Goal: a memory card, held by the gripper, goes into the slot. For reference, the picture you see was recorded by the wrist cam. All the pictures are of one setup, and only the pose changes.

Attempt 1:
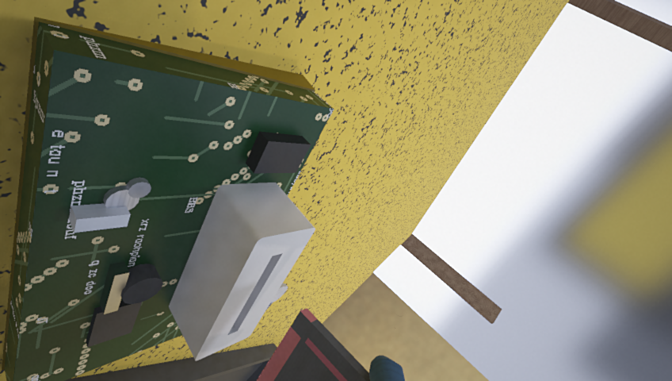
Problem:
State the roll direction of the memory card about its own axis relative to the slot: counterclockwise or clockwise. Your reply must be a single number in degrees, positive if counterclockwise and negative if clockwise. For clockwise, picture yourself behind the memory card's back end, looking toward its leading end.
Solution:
-9

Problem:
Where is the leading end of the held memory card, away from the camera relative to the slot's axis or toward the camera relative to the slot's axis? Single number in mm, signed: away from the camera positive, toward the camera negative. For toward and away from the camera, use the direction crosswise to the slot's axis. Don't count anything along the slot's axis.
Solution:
6

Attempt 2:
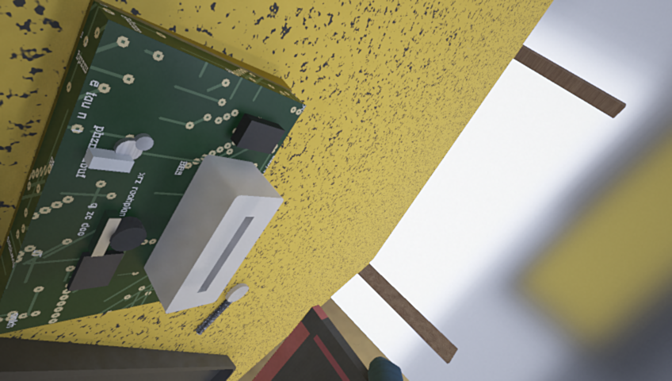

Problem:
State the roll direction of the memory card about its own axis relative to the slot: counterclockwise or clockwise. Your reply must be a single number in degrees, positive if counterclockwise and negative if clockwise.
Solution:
0

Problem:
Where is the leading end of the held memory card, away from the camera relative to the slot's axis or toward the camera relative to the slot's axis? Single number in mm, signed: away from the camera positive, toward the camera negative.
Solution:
0

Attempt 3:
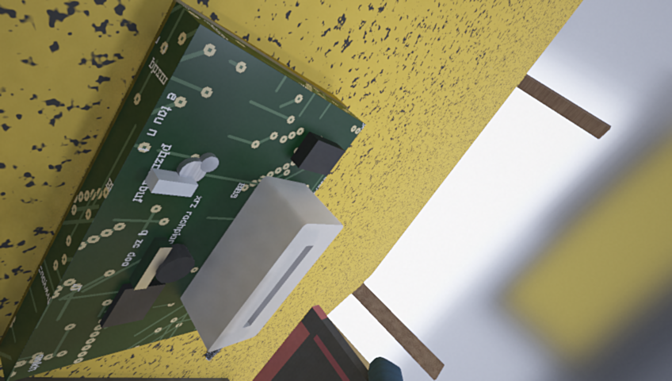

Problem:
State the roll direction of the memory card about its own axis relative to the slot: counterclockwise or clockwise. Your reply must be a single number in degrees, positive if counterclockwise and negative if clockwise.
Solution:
3

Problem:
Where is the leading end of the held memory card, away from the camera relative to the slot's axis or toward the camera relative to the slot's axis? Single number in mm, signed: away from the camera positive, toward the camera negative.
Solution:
3

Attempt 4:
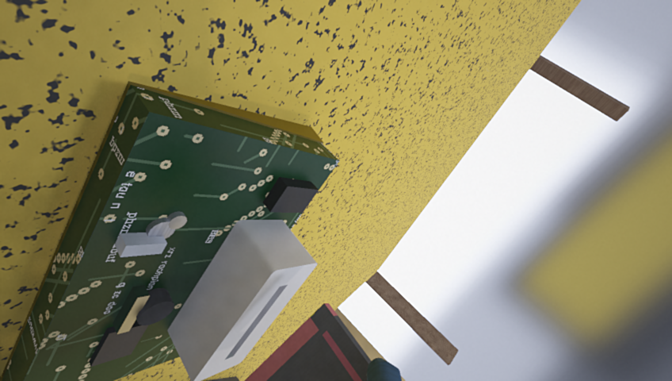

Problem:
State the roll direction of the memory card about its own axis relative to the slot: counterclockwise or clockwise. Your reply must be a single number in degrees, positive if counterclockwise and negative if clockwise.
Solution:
-16

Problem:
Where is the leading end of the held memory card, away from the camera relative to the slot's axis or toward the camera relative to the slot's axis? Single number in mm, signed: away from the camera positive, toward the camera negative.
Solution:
-5

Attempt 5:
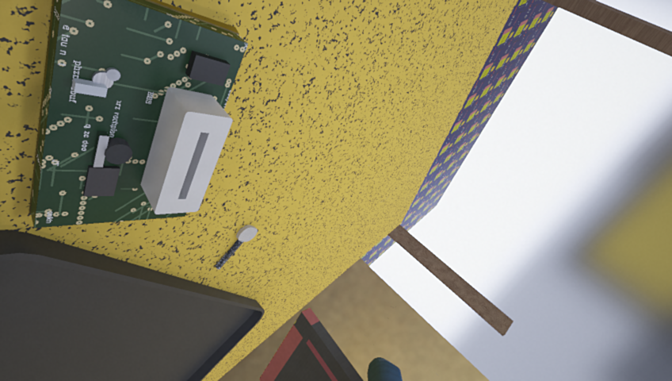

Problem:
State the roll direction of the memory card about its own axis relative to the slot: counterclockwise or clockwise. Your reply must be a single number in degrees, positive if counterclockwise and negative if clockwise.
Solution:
4

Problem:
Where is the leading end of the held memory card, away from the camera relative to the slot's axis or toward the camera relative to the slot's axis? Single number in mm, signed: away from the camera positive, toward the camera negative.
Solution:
-3

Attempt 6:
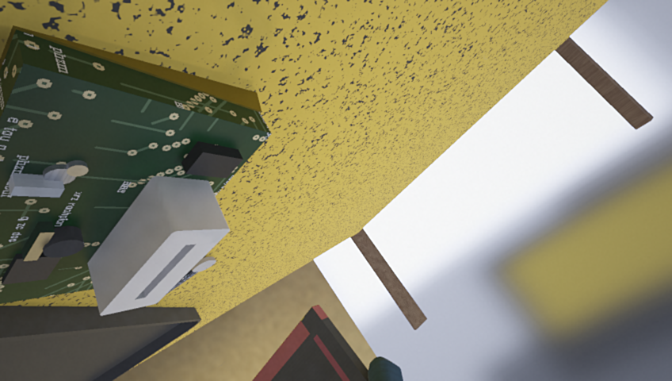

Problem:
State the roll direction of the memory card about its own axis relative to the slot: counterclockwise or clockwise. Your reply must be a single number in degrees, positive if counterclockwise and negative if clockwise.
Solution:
0

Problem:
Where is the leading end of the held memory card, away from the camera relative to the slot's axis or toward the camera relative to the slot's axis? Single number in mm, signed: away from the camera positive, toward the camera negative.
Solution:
-9

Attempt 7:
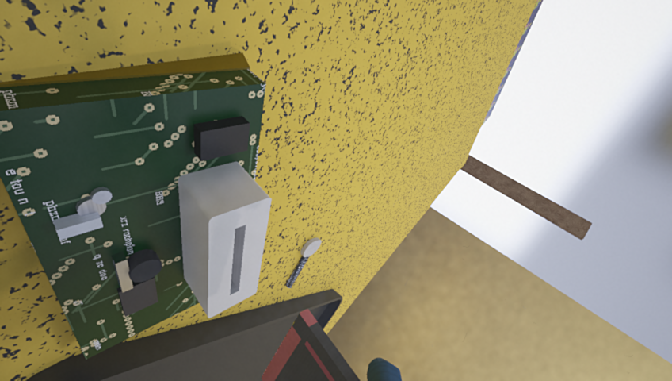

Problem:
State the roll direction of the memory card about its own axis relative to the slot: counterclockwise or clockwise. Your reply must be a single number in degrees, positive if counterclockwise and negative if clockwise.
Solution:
-11

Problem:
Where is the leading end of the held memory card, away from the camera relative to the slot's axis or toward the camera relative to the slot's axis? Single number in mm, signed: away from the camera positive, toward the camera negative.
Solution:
0
